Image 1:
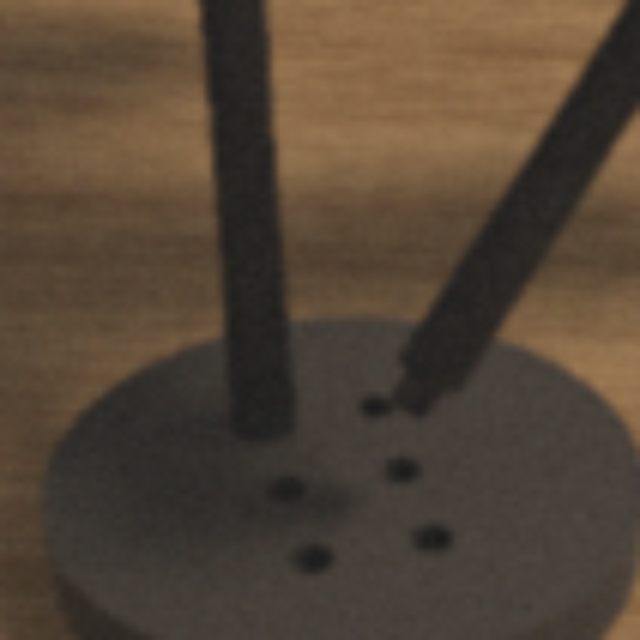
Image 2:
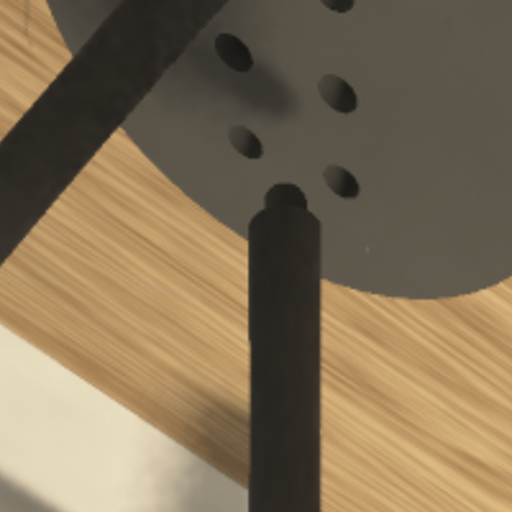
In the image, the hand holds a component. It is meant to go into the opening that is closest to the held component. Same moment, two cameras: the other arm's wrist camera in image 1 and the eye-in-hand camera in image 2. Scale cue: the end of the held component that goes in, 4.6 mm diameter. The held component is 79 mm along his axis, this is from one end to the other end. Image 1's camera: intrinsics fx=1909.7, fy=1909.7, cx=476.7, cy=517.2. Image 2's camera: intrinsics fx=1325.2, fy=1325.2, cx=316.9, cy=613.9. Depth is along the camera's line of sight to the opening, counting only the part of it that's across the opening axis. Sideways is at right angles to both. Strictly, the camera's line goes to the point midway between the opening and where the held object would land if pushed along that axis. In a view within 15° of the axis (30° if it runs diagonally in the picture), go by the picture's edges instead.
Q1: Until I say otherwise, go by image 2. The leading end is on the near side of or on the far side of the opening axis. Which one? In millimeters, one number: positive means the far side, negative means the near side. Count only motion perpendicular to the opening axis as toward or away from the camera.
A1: +3.9

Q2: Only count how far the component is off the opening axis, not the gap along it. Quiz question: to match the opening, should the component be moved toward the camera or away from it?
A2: Toward it
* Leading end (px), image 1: [408, 407]
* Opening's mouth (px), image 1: [401, 469]
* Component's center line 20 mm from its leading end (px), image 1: [504, 255]
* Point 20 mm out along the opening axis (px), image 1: [397, 315]
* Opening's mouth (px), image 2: [337, 94]
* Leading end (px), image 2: [285, 194]
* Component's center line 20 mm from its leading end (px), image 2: [284, 353]
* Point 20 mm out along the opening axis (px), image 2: [238, 224]
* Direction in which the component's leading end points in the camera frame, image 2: [-0.01, -0.92, 0.39]
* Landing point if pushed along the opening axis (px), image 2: [337, 124]
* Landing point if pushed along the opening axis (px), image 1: [409, 492]

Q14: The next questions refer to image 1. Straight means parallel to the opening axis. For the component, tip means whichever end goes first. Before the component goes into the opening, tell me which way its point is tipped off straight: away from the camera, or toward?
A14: Toward
